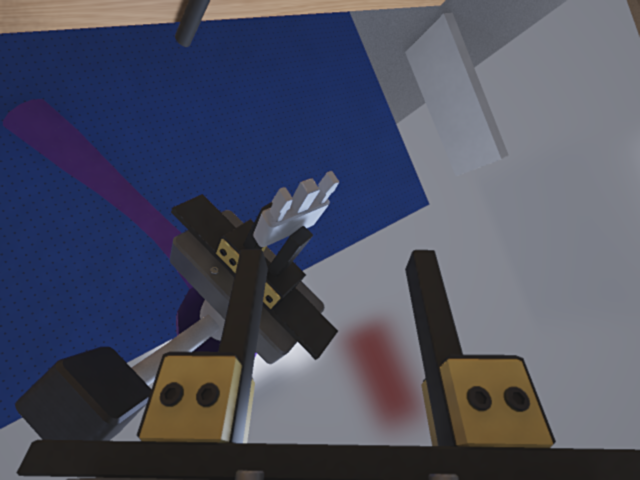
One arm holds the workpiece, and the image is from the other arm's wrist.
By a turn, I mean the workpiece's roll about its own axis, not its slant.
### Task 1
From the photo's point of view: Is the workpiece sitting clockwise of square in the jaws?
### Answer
yes

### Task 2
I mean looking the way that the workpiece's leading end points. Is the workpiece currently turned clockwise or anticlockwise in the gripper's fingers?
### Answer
anticlockwise

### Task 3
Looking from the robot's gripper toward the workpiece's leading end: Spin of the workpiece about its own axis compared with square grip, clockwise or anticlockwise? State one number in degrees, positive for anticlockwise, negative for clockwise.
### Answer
+14.1

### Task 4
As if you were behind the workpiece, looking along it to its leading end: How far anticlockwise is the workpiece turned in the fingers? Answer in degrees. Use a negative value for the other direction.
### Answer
+14.1
